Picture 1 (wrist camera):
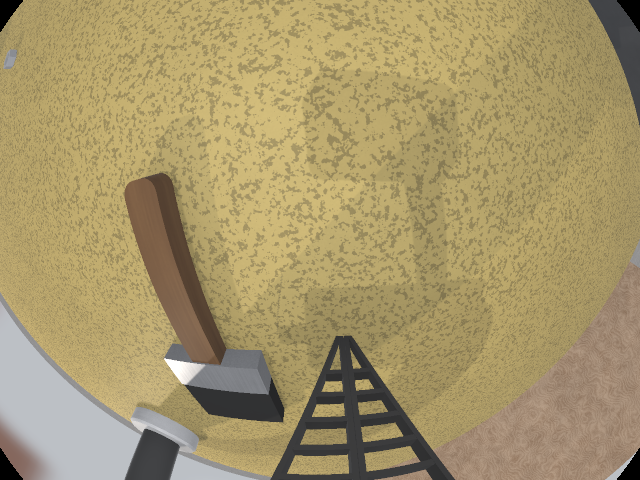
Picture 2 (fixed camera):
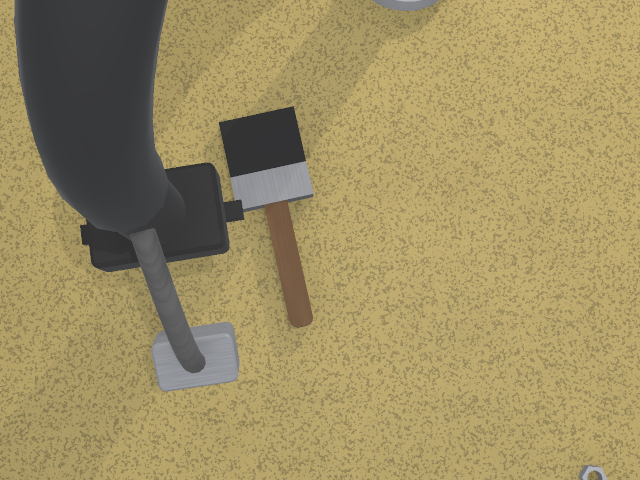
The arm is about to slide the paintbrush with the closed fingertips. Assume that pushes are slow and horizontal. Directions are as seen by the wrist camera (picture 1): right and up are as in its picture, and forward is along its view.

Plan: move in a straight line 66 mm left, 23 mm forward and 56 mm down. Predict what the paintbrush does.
It slides, and turns clockwise by about 20° (seen from above).

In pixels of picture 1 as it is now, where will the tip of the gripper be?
[235, 395]

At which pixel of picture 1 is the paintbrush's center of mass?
[213, 363]

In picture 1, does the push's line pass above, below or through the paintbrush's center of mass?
Below it

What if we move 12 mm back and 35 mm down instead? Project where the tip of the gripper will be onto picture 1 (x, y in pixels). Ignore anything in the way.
[343, 414]

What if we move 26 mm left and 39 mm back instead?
[269, 386]
